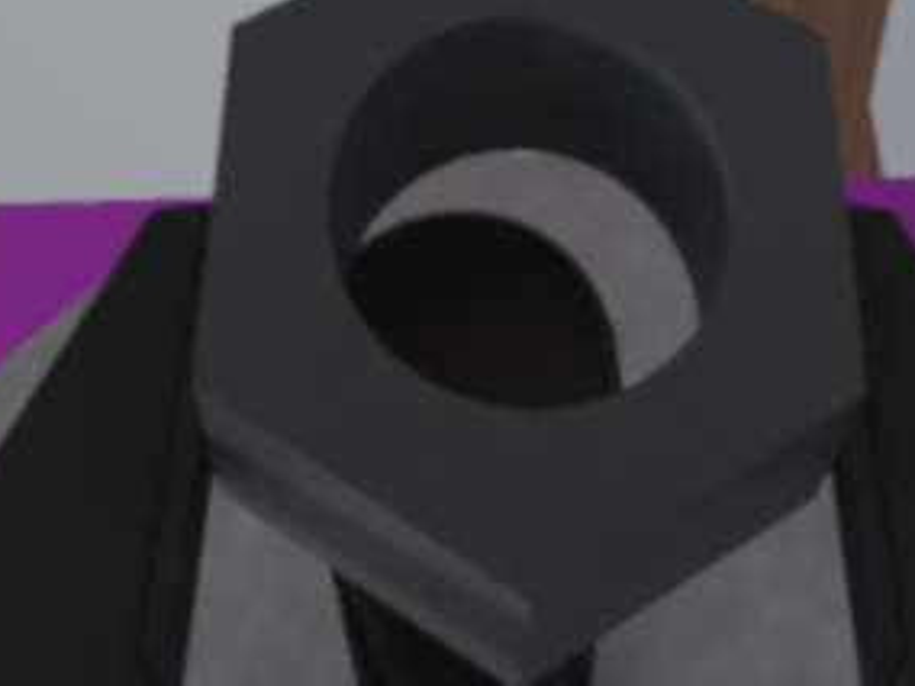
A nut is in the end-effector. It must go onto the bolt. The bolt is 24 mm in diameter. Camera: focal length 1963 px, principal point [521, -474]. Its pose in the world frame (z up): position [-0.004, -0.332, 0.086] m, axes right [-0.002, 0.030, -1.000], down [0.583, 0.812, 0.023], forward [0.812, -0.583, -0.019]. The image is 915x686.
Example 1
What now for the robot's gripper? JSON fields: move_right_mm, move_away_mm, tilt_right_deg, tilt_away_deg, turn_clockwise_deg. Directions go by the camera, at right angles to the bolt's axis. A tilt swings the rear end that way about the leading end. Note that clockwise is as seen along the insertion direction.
{"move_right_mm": -4.4, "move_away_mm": 0.2, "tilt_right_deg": -2, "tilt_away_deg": 1, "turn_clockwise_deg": 0}
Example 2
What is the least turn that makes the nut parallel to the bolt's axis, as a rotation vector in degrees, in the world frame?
[0, 2, 1]
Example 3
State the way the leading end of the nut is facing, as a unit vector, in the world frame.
[0.99, 0.11, 0.04]
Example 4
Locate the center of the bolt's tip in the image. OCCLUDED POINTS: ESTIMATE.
[456, 361]
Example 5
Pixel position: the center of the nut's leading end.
[518, 322]
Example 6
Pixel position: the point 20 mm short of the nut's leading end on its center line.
[530, 200]
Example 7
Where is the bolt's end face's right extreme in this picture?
[608, 353]
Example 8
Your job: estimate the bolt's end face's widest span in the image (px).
314 px
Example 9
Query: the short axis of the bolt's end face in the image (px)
303 px
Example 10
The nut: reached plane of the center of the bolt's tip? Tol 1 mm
No
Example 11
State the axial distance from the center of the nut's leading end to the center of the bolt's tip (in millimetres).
6.8 mm
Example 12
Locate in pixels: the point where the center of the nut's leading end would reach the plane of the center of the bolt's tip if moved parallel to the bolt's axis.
[518, 360]
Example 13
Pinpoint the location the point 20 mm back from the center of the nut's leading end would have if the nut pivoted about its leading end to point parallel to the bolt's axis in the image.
[517, 193]
